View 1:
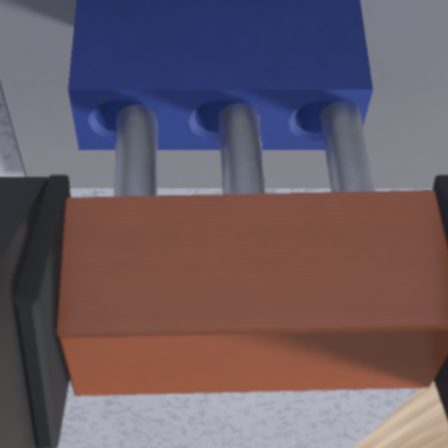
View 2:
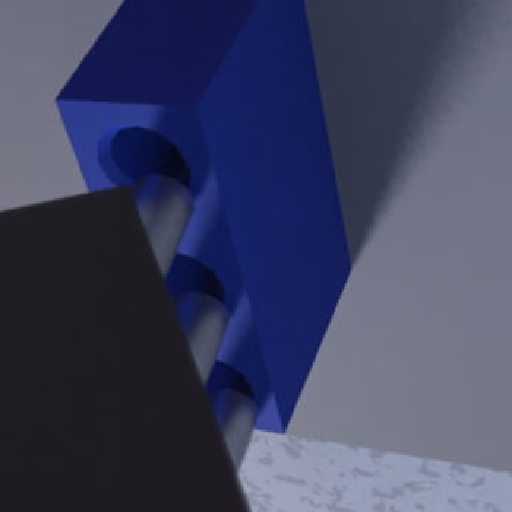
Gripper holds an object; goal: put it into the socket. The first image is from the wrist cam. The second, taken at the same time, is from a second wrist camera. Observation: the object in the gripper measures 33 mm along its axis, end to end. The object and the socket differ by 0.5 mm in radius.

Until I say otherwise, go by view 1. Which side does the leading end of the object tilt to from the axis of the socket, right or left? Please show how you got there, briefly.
Leading end at (238, 117)
30 mm back along its center line: (255, 341)
If it were straight, that would be at (247, 347)
The difference has a component of 8.4 px right
At about 10.09 px/mm, that's 8.4 / 10.09 = 0.8 mm
Its back end leans asin(0.8 / 30) = 2° that way, so its leading end points left
Answer: left

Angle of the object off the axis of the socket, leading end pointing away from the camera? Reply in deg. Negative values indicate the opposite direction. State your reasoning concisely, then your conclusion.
If it were straight, the object would be seen about 49° from end-on
It's seen about 46° from end-on
Its back end leans 49 - 46 = 3° closer to the camera, so its leading end points farther from the camera
Answer: +3

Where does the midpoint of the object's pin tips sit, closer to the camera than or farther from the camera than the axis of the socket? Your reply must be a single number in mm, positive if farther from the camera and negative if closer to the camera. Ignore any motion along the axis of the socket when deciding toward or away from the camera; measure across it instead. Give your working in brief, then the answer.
View 1: leading end at (238, 117), socket at (219, 121)
View 2: leading end at (201, 312), socket at (181, 284)
Let g be the gap along the axis, d the offset away from view 1's camera, and s the offset to the right in view 1
s ≈ 2.3 mm
In view 1 it looks -0.4 mm out along the axis: 0.76 g + 0.65 d - 0.01 s = -0.4
In view 2 it looks 2.4 mm across the axis (right is positive): -0.82 d + 0.58 s = 2.4
Solving: g = 0.6 mm, d = -1.3 mm
Answer: -1.3
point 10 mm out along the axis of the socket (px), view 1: (220, 189)
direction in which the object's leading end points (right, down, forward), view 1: [-0.02, -0.85, 0.53]
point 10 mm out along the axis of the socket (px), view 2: (131, 380)
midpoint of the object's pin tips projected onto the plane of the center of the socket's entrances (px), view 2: (203, 306)
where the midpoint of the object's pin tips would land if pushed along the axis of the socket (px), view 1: (238, 113)
